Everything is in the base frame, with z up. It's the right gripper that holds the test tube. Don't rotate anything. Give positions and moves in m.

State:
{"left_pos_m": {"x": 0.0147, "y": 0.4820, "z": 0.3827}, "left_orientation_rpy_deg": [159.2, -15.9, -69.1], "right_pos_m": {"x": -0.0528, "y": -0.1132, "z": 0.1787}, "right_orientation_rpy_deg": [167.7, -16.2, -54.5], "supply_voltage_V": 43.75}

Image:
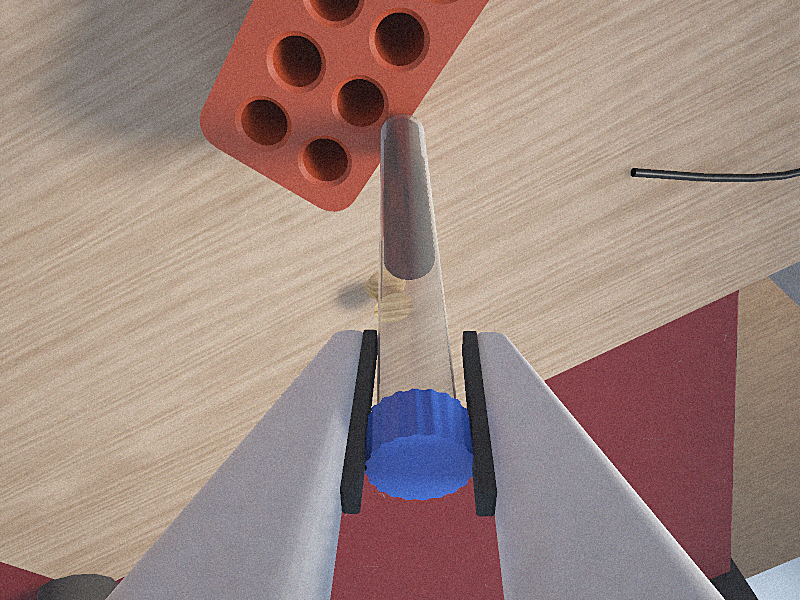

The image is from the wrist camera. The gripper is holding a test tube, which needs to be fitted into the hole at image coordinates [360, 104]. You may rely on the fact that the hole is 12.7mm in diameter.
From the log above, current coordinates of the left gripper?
{"x": 0.0147, "y": 0.4820, "z": 0.3827}
